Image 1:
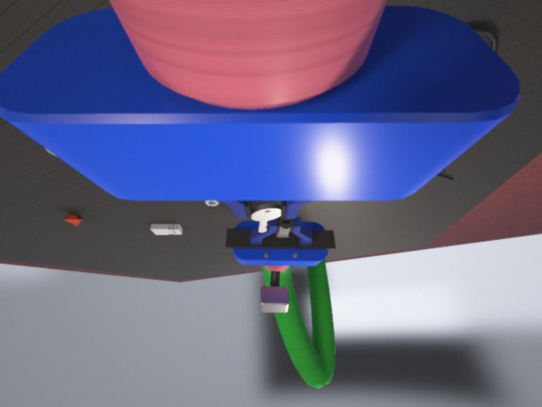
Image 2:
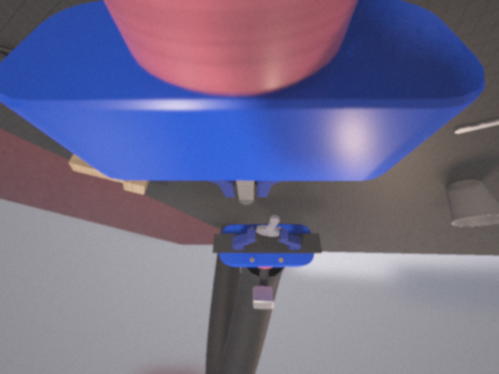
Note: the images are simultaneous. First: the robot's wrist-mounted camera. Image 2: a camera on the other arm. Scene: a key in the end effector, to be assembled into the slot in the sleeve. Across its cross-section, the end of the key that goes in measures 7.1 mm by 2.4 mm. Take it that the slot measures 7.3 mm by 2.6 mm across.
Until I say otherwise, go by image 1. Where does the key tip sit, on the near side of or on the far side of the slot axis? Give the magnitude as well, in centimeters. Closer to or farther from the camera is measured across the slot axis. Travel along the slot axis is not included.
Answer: 1.54 cm to the near side
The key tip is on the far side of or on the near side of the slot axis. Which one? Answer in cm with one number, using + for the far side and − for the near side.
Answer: -1.54
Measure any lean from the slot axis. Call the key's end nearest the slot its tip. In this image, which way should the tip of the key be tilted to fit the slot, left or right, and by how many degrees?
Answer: Right, 4.3 degrees
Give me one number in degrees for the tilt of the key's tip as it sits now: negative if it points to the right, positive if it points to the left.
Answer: +4.3°
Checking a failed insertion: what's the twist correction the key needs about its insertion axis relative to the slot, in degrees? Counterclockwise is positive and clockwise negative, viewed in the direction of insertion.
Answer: -9.8°
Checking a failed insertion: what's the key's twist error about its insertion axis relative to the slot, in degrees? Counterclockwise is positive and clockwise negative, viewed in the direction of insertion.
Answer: 9.8°
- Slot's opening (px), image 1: [286, 222]
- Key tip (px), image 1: [262, 231]
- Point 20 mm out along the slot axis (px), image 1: [288, 213]
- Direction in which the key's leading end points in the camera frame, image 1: [-0.11, 0.43, 0.90]
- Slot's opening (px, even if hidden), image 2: [246, 196]
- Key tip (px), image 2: [275, 216]
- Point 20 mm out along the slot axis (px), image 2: [247, 206]
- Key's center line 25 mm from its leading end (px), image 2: [270, 226]
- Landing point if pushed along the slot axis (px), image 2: [277, 212]
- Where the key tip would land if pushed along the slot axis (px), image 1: [262, 234]
